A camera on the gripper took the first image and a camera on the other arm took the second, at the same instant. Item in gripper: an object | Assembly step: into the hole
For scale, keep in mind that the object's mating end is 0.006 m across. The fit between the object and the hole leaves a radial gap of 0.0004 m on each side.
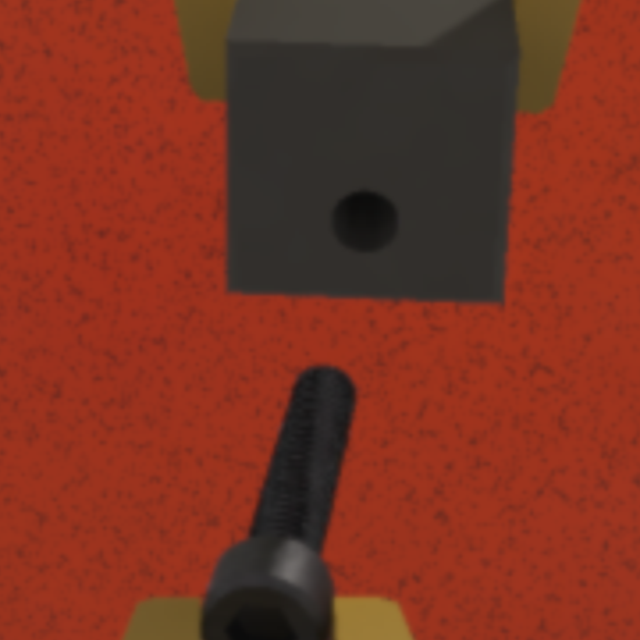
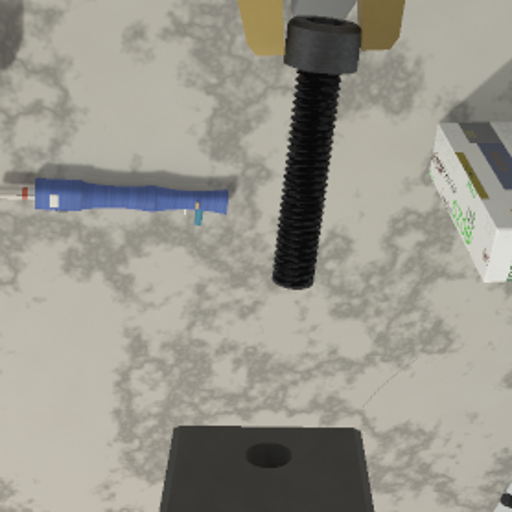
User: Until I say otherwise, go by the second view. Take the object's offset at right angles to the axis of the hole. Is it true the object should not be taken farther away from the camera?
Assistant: Yes
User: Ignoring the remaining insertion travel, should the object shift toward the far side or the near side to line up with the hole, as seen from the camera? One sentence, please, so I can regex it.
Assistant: It should shift toward the near side.
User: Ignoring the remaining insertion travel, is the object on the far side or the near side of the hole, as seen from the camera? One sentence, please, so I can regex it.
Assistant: It is on the far side.
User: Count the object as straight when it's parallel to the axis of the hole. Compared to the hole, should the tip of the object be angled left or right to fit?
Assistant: Right.
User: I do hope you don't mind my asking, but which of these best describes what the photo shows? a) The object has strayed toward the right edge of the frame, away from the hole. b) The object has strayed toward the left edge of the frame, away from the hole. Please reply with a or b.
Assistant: a
